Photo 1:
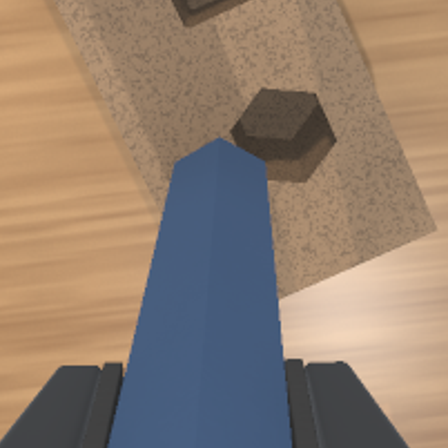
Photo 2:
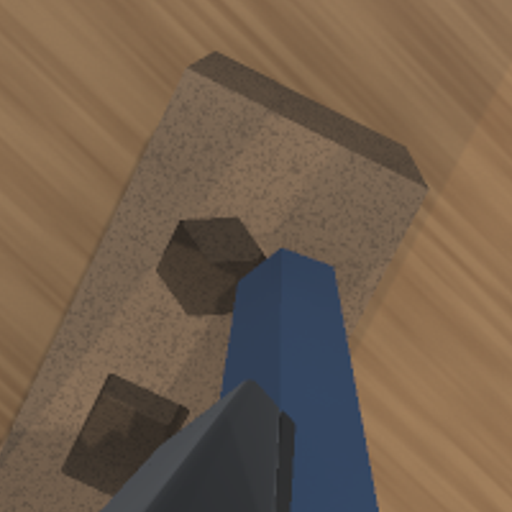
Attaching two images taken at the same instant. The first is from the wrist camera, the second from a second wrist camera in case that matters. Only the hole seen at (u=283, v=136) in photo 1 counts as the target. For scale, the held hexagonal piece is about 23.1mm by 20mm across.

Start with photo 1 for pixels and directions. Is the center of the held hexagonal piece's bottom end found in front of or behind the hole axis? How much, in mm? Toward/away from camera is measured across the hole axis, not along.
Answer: Behind, 7.9 mm

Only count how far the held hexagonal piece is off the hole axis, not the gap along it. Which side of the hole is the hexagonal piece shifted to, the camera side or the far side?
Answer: The far side, 7.9 mm.

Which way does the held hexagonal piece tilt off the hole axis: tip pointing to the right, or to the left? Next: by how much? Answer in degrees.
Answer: Right, 1 deg

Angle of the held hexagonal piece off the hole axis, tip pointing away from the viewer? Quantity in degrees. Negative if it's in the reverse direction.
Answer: -2

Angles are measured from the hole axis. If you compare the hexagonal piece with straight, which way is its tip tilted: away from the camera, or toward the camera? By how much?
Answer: Toward the camera, 2 degrees

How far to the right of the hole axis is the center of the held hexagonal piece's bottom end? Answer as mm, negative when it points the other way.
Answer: -15.6

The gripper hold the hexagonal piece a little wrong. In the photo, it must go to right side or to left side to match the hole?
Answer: Right side
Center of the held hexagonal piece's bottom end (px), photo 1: [220, 186]
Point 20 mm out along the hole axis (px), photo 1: [290, 160]
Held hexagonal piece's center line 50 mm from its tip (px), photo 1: [213, 288]
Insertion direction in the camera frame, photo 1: [-0.01, -0.17, 0.98]
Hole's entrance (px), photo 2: [213, 267]
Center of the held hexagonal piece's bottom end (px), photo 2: [290, 300]
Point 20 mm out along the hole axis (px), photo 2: [201, 297]
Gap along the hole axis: 6.7 mm
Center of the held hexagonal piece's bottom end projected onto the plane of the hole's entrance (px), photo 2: [291, 290]
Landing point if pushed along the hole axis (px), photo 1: [220, 178]
